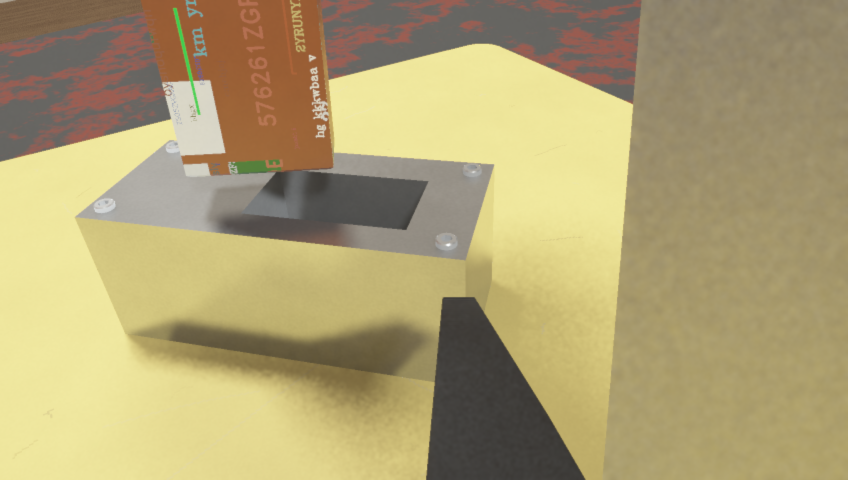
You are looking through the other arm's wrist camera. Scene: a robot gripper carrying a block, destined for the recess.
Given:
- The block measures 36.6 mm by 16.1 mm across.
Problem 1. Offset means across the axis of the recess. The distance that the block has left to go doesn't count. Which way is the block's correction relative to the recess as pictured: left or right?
Right
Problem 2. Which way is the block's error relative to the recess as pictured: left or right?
Left
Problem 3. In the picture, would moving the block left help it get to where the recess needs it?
No
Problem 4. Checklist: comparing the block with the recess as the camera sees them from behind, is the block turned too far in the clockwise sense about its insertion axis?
No
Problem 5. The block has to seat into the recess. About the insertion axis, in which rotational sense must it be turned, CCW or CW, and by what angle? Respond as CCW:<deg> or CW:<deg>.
CW:19
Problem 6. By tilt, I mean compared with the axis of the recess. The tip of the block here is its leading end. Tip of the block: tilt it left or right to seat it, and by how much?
Right by 2°
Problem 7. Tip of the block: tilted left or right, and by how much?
Left by 2°
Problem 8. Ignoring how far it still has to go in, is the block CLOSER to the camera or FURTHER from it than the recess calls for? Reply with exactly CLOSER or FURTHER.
FURTHER
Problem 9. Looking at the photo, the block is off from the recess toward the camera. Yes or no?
No
